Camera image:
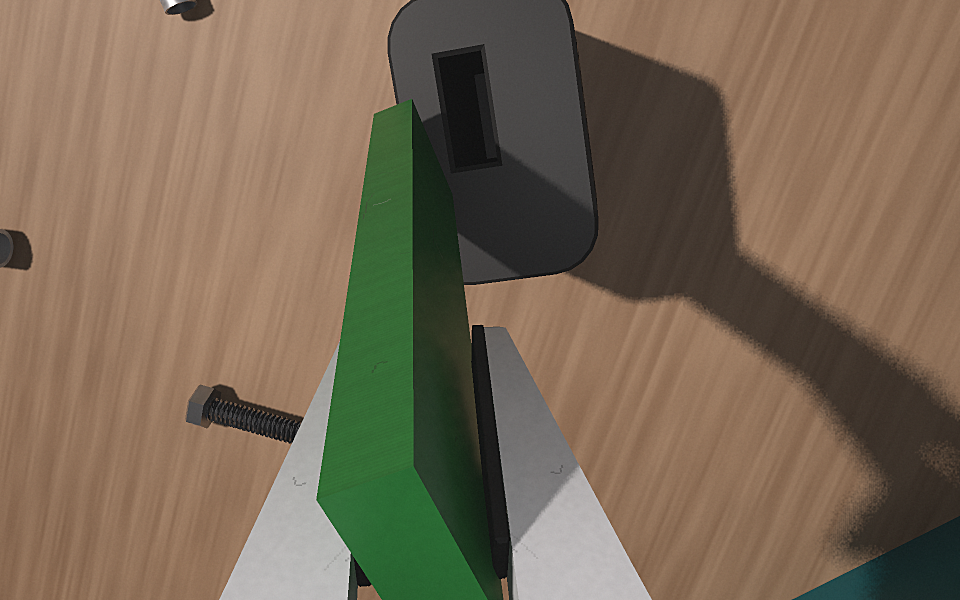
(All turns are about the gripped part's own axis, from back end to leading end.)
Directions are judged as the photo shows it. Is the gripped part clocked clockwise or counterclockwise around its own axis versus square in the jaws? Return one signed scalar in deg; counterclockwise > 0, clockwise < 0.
21
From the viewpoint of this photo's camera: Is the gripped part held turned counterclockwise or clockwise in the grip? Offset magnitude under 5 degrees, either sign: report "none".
counterclockwise
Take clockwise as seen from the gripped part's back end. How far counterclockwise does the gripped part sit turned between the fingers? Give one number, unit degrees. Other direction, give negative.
21
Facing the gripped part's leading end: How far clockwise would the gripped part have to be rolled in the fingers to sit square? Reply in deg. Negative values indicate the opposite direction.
-21
